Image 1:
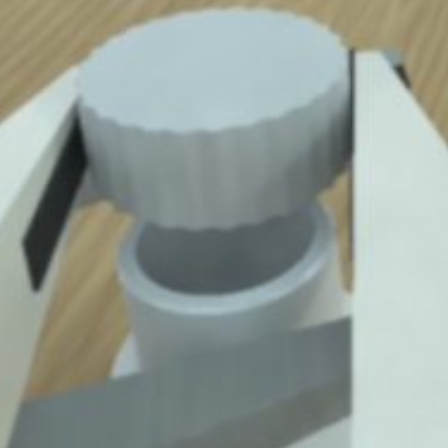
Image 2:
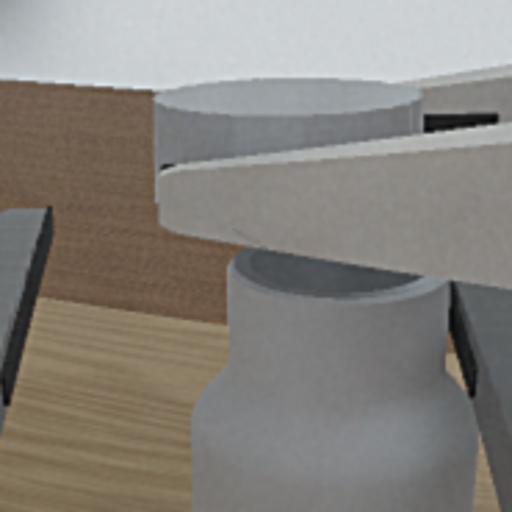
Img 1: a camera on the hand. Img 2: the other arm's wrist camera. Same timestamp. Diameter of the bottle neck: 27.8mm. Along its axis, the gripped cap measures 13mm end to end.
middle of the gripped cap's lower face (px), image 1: (222, 154)
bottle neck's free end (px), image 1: (225, 236)
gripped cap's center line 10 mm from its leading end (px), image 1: (214, 84)
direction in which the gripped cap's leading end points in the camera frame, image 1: [0.06, 0.88, 0.48]
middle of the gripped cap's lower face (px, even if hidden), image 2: (289, 197)
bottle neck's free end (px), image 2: (340, 261)
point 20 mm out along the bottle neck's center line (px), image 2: (343, 104)
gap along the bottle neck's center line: 8.1 mm
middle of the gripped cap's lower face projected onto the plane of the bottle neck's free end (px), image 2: (288, 260)
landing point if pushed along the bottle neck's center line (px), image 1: (231, 206)
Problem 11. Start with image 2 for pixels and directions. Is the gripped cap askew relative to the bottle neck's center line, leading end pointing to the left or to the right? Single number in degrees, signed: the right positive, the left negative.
1
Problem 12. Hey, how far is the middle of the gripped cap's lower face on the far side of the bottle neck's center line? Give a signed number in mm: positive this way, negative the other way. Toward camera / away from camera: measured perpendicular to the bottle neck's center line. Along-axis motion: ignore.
0.3
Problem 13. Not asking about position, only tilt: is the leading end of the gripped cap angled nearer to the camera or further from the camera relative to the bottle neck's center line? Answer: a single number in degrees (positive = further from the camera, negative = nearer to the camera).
-2
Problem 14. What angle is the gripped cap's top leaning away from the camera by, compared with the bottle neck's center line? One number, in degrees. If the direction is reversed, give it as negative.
2
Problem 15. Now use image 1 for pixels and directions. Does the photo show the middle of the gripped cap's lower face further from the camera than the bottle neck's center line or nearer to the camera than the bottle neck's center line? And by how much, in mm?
further, 6.3 mm
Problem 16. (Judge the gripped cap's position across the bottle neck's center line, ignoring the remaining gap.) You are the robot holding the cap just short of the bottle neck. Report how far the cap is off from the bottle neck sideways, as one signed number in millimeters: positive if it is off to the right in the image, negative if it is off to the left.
+1.5 mm
